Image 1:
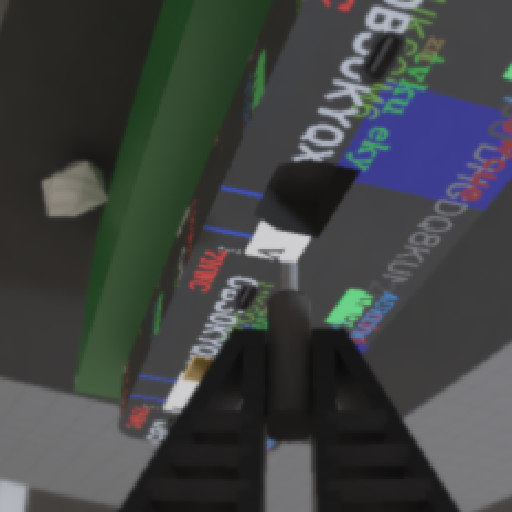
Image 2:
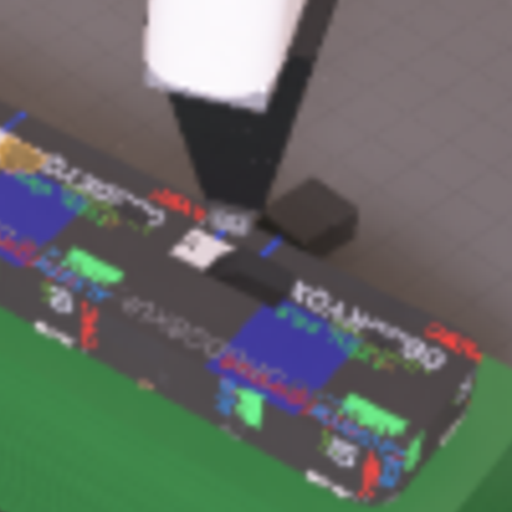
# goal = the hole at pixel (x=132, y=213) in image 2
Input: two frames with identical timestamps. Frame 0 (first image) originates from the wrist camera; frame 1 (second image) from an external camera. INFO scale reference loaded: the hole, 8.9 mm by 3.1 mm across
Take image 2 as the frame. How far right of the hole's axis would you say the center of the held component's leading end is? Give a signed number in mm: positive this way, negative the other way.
22.3
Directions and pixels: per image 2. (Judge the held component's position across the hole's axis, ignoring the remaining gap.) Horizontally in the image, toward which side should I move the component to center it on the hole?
The left.
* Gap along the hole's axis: 10.4 mm
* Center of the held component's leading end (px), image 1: x=289, y=274
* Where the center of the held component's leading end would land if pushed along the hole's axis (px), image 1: x=289, y=223
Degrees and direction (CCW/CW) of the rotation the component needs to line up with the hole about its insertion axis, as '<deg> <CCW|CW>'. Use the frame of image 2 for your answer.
19 CW
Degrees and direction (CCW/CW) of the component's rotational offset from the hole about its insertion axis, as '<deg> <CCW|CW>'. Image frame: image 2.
19 CCW
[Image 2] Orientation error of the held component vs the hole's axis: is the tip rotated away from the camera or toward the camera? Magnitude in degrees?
0°
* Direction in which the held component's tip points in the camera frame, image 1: [0.00, -0.78, 0.63]
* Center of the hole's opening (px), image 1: x=245, y=298
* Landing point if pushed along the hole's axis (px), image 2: x=225, y=261
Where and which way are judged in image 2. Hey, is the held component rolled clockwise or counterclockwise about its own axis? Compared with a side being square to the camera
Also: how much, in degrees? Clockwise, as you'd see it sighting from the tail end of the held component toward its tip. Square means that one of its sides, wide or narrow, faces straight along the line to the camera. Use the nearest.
Unclear from this view: somewhere between 38° clockwise and 11° counterclockwise. I'd look again from closer, or from another side.
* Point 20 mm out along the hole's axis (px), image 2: x=138, y=149
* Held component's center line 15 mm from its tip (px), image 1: x=289, y=355
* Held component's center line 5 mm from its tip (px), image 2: x=232, y=212
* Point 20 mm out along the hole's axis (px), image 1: x=242, y=390
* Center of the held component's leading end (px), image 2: x=230, y=228
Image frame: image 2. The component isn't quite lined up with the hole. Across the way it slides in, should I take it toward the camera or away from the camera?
away
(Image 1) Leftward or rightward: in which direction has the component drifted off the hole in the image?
Rightward
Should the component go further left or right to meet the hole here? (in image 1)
left
